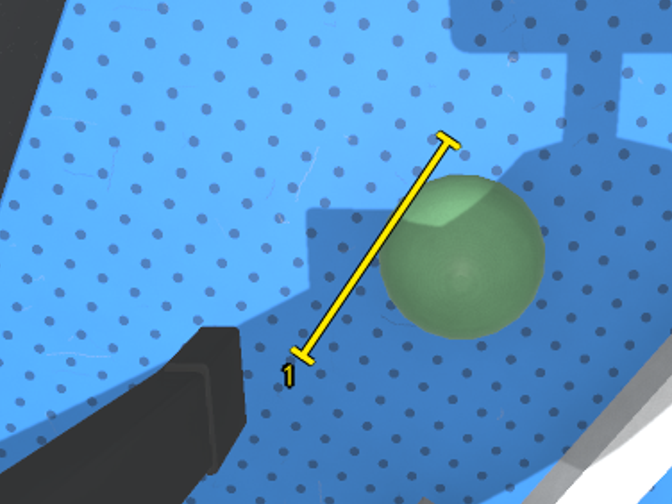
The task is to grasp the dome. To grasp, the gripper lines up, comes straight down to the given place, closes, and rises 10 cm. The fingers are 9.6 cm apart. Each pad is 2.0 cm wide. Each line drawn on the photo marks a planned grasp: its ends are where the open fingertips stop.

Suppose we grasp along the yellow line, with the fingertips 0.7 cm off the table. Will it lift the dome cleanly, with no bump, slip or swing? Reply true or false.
false
